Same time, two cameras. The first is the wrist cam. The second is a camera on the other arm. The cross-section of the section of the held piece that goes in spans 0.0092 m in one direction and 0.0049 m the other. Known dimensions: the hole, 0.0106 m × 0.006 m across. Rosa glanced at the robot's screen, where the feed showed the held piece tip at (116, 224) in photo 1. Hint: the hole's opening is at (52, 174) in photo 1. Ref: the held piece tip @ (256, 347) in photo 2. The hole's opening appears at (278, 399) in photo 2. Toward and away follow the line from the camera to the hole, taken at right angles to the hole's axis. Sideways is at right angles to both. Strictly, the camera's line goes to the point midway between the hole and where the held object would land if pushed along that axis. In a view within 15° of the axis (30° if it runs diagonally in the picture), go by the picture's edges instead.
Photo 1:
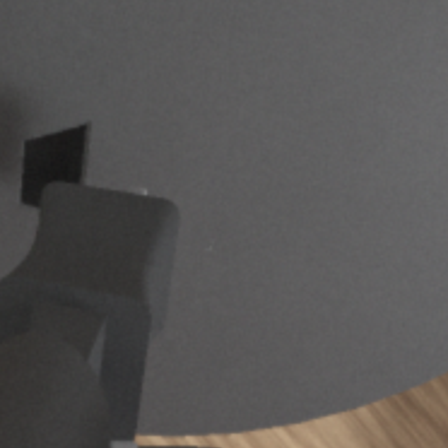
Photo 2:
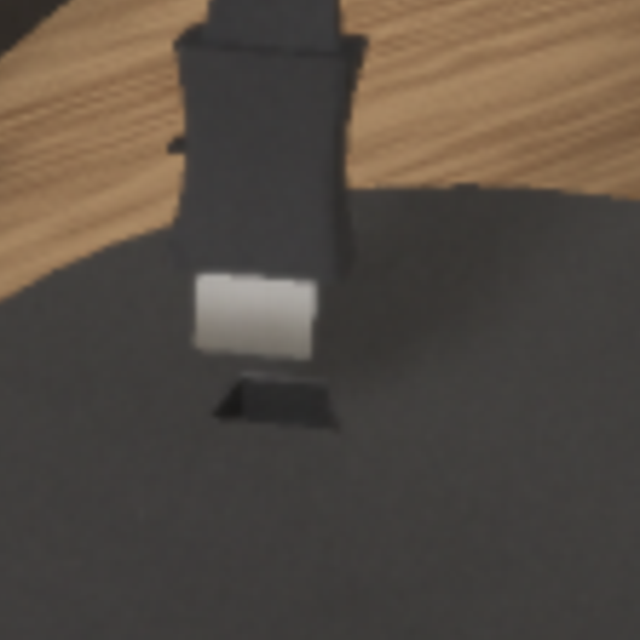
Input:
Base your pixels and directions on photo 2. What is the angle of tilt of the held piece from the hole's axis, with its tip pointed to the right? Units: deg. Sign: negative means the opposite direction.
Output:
-2.4

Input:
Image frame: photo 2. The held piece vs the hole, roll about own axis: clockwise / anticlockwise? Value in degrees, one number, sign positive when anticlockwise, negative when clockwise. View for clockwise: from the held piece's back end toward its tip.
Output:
0.0

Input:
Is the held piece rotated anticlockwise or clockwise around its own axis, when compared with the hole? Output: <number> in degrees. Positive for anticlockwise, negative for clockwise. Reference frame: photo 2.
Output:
0.0

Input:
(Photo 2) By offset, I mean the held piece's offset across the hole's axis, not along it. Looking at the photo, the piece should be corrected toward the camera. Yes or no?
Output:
No

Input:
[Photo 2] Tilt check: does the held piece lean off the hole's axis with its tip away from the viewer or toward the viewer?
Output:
toward

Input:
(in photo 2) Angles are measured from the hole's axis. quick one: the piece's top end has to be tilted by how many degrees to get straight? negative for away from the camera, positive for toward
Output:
+20.6°

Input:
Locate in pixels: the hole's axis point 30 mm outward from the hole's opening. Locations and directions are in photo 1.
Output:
(112, 338)

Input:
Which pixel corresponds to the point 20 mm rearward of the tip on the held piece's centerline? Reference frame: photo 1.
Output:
(76, 333)

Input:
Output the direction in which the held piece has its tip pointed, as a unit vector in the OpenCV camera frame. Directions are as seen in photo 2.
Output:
[-0.04, 0.99, 0.14]

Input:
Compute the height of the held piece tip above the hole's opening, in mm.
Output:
8.4

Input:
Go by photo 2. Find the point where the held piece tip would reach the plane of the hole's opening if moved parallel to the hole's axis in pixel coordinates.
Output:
(255, 432)

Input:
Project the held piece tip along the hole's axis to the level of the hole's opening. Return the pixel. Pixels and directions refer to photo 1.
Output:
(99, 185)
